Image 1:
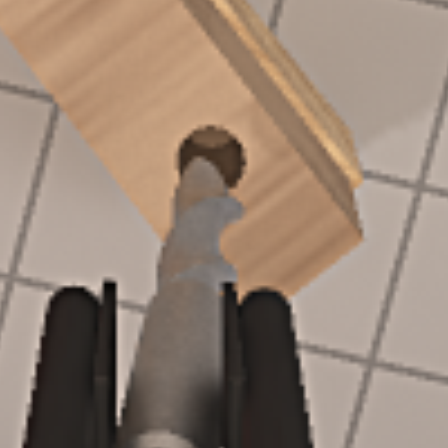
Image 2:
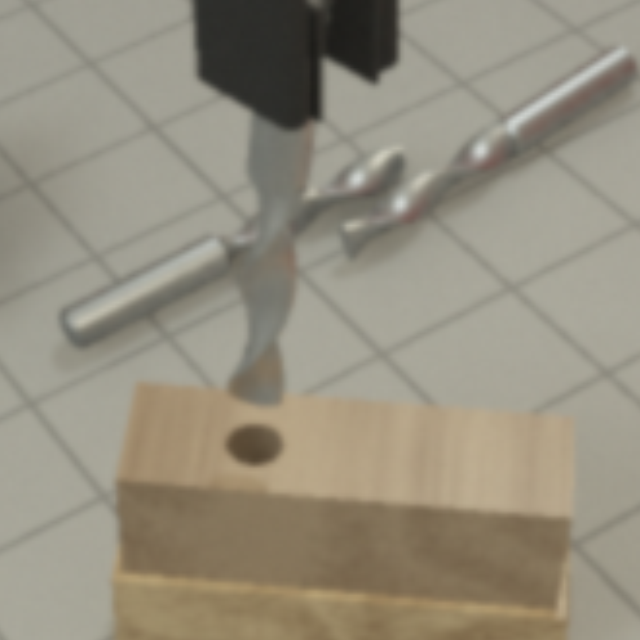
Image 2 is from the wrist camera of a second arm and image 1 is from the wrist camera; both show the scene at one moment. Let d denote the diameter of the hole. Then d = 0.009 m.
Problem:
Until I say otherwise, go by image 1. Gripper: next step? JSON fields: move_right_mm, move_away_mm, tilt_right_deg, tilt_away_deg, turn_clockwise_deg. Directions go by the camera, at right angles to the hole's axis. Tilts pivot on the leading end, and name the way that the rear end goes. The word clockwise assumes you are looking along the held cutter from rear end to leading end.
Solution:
{"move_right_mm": -0.1, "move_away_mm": 0.0, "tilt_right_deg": 3, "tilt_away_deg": 3, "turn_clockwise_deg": 0}
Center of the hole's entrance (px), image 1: (211, 161)
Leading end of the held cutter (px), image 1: (211, 190)
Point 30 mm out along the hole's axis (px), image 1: (210, 252)
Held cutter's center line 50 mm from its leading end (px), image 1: (183, 353)
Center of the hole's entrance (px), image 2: (254, 444)
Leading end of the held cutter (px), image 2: (254, 396)
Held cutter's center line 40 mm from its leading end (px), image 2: (276, 191)
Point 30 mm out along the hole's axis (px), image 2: (255, 301)
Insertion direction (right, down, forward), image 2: [-0.01, 0.69, 0.72]
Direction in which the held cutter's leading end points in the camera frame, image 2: [-0.09, 0.69, 0.72]
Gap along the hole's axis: 11 mm
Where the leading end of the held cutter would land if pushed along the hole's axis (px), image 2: (254, 444)
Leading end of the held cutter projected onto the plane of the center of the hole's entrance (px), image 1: (211, 160)

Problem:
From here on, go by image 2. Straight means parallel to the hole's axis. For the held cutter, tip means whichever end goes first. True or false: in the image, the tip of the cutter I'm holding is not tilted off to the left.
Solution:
False

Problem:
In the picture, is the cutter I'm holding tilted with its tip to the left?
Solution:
Yes
